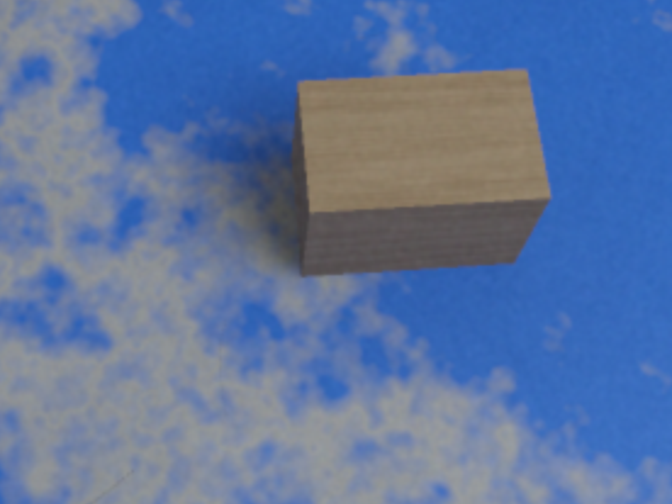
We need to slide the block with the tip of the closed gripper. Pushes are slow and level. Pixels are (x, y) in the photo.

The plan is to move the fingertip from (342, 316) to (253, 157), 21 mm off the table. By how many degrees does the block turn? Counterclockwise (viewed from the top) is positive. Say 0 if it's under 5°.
-35

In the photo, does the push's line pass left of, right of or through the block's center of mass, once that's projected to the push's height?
Left of it

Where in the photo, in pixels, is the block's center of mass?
(410, 176)

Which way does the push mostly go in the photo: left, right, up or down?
up
